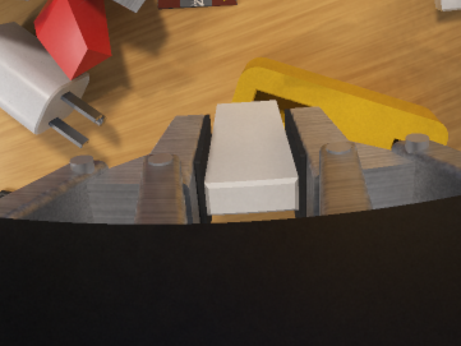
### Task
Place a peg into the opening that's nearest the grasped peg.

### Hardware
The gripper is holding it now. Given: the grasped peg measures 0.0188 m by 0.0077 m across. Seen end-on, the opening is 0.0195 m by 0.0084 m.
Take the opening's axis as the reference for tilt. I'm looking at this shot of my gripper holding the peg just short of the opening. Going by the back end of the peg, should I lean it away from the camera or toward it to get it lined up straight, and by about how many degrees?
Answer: Away from the camera, 2°
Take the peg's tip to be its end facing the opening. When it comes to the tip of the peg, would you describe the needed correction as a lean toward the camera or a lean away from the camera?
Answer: Toward
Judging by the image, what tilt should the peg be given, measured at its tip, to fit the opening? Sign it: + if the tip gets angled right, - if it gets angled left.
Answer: 7°
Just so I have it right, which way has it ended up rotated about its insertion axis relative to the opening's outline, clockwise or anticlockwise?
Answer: Anticlockwise
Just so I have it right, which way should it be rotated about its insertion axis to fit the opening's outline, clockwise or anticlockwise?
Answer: Clockwise
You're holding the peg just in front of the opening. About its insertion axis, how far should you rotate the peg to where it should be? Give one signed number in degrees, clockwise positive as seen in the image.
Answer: +20°
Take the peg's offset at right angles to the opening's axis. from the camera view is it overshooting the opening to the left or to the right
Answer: to the left
